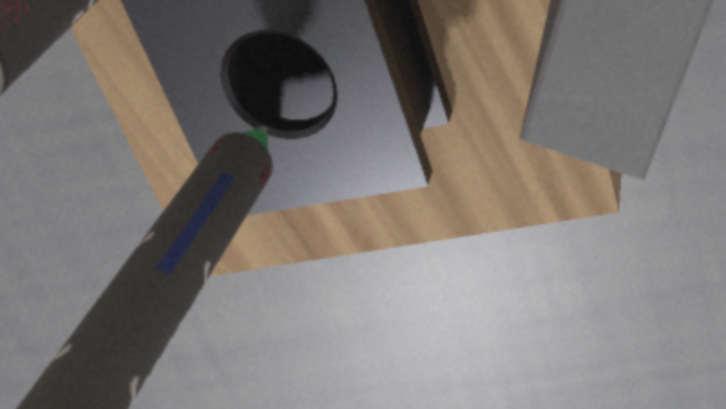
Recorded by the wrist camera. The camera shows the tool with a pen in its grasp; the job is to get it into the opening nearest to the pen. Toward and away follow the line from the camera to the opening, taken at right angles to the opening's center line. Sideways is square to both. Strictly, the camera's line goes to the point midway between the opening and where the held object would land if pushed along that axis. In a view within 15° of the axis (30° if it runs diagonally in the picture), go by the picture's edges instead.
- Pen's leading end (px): (263, 128)
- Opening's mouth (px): (279, 86)
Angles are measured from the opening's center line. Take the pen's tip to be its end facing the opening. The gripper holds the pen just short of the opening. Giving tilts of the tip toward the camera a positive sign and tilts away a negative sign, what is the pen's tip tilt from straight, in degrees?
-3.8°
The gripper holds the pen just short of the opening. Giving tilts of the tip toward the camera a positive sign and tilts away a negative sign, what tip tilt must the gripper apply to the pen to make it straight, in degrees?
+3.8°
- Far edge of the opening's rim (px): (256, 124)
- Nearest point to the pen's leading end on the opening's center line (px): (266, 107)
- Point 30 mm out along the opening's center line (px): (220, 183)
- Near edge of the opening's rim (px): (303, 46)
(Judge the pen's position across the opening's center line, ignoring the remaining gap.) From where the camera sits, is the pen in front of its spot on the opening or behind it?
behind
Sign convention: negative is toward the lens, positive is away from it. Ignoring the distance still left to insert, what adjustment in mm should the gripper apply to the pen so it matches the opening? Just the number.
-3.3
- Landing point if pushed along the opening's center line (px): (276, 107)
